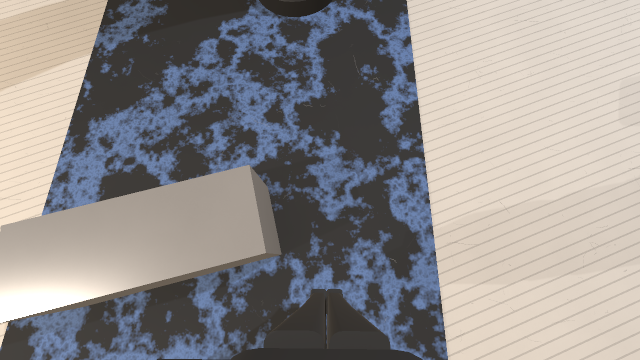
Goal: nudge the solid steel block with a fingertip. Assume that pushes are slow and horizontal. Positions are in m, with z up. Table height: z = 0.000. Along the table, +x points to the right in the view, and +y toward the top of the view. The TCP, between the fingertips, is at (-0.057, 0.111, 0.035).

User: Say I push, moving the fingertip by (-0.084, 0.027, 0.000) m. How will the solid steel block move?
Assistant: It slides, and turns counterclockwise by about 15° (seen from above).

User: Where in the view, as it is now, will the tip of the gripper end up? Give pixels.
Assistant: (196, 258)

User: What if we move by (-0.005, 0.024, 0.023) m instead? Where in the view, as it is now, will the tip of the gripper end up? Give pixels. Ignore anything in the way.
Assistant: (316, 263)
